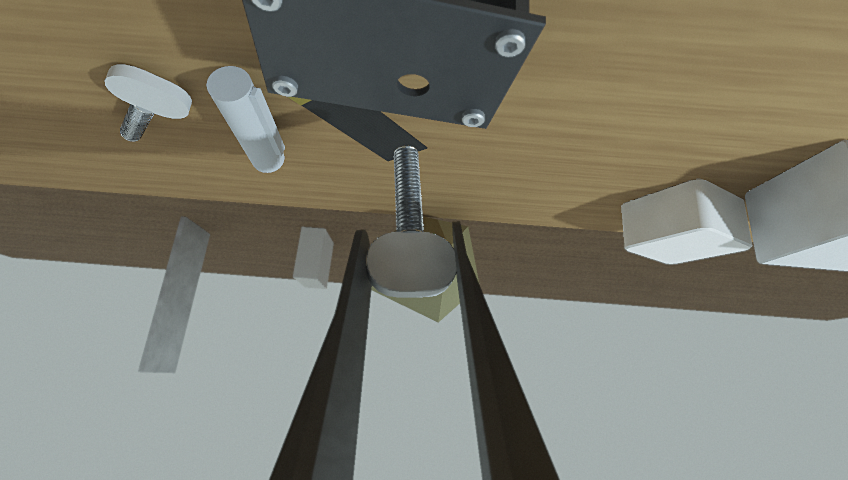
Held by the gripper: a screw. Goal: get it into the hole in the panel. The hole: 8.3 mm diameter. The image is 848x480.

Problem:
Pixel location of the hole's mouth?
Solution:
(413, 85)

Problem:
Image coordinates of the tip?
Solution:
(405, 152)

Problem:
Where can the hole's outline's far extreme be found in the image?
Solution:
(412, 96)

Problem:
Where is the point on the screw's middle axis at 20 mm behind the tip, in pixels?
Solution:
(408, 206)

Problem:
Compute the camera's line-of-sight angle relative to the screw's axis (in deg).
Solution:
52

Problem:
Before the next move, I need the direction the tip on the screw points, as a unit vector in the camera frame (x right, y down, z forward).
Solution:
[-0.06, -0.89, 0.45]

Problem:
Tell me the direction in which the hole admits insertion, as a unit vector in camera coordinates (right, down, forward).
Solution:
[0.07, -0.94, 0.32]

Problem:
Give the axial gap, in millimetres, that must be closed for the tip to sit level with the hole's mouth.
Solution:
1.3 mm

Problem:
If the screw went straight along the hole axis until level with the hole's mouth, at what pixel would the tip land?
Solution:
(406, 149)

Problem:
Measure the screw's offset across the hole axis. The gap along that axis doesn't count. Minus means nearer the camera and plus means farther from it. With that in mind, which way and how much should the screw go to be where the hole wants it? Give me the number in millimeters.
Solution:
-31.2 mm

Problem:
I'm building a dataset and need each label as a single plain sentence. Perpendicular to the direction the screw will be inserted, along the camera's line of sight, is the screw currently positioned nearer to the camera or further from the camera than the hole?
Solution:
It is positioned further from the camera.

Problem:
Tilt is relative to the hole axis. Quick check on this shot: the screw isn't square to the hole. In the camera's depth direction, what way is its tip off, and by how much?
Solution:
Away from the camera, 9°

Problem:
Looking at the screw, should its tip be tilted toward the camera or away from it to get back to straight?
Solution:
toward

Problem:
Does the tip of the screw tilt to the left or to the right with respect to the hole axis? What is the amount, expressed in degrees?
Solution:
7° left

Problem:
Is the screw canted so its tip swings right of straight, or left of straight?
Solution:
Left

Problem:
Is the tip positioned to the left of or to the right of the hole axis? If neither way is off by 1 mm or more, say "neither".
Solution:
neither
